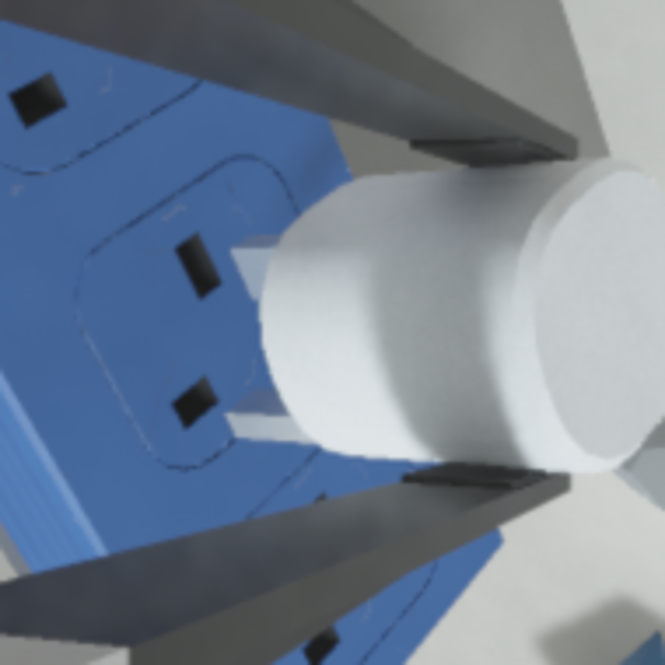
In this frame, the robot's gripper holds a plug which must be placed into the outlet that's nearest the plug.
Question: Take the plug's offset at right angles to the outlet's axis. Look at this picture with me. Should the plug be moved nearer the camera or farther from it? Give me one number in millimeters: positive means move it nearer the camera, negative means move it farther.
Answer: -4 mm
